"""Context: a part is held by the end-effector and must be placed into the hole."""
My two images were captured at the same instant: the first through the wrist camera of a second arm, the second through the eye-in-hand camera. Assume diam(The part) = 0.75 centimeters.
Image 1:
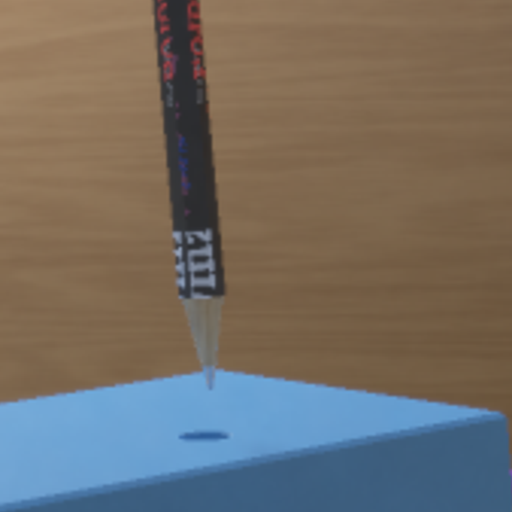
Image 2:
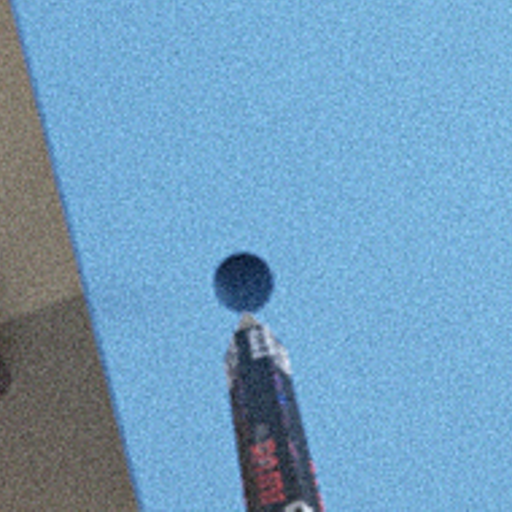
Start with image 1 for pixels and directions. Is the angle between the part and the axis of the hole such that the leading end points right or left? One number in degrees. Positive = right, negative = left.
+1.2

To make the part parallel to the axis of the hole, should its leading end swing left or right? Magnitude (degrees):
Left, 1.2°

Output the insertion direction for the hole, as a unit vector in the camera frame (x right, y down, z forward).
[0.06, 1.00, -0.05]

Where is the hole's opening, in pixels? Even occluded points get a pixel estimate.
[205, 436]

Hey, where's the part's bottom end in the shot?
[210, 389]

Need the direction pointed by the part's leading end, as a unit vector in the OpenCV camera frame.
[0.08, 0.99, -0.10]

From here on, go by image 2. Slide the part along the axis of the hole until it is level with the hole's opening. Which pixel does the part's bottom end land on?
[245, 296]

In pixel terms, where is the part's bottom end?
[245, 314]

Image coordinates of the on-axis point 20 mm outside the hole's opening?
[244, 335]

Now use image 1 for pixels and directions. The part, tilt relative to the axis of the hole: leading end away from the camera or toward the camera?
Toward

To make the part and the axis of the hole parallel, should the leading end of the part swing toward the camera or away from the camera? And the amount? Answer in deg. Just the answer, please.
Away, 2.6°

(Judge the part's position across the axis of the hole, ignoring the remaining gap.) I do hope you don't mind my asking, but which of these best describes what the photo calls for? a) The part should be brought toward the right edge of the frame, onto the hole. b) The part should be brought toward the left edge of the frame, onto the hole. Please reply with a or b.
b

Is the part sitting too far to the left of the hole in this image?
No

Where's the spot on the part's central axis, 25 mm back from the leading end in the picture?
[196, 231]

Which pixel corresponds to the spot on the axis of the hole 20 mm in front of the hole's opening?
[196, 309]

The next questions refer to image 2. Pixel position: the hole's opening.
[242, 283]

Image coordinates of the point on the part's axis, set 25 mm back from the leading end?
[259, 385]

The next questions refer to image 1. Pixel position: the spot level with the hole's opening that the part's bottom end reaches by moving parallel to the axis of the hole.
[214, 434]
